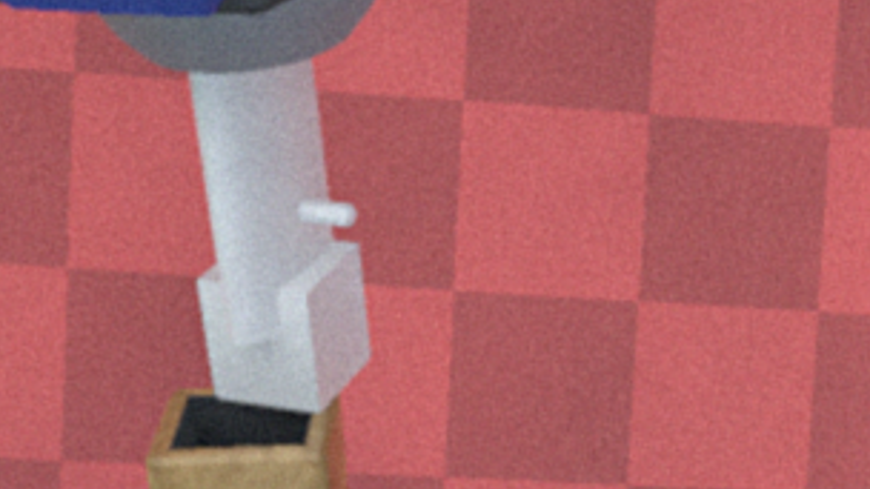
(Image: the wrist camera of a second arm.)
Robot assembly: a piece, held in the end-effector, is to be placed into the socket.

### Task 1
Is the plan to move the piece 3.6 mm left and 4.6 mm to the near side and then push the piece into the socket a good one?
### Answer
Not yet. Swing the piece's rear end 5 deg to the far side, pivoting on its tip. Twist it 22 deg counterclockwise, as seen from its rear end. Then make that move, and slide it straight in.

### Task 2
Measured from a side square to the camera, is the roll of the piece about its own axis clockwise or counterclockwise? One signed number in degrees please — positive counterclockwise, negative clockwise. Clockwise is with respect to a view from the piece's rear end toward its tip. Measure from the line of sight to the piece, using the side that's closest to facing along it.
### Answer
-31

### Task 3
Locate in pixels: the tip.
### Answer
(294, 379)

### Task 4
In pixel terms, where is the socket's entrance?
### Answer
(245, 419)

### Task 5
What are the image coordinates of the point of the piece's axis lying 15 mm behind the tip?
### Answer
(267, 177)

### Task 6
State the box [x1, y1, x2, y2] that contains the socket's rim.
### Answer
[171, 391, 315, 449]

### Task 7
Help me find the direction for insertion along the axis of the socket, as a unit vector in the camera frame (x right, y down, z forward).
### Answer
[0.02, 0.89, 0.45]

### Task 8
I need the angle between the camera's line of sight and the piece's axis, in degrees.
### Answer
62 deg

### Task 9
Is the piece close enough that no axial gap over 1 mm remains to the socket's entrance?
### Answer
Yes

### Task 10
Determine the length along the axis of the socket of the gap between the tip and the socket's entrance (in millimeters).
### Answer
0.5 mm

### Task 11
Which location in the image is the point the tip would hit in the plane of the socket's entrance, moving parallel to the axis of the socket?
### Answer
(295, 387)

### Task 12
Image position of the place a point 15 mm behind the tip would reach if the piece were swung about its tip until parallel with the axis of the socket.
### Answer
(274, 170)

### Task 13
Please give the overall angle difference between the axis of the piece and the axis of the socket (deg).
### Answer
5 deg
